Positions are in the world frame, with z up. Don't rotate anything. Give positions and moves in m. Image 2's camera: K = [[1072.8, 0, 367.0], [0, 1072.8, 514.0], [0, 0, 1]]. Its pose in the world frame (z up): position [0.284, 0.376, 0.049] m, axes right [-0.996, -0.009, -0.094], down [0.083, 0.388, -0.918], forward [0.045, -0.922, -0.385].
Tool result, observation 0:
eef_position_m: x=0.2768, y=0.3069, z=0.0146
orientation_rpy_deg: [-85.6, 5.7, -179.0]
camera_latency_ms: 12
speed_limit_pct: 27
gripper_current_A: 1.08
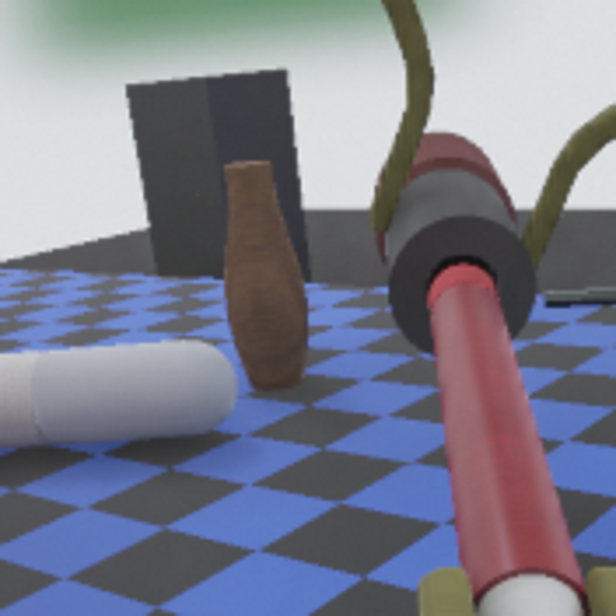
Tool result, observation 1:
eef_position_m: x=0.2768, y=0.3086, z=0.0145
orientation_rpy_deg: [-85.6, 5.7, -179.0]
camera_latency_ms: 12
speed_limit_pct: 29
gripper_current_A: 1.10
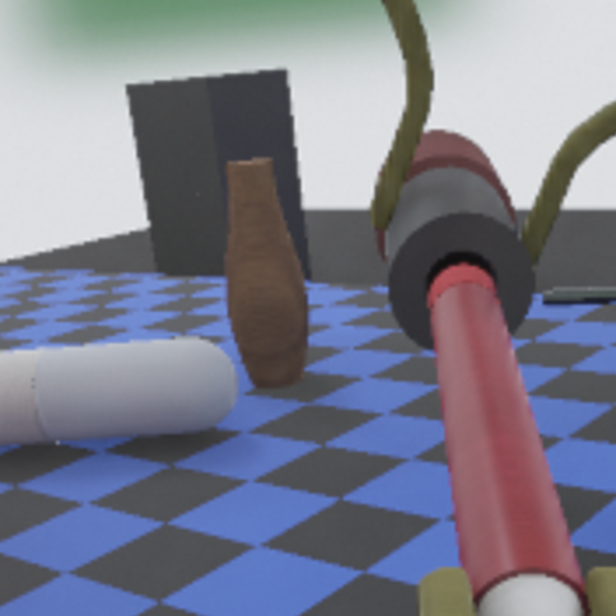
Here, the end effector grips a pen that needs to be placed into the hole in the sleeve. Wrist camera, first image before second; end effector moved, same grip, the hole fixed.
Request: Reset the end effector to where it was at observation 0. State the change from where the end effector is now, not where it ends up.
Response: x=0.0000, y=-0.0017, z=0.0001
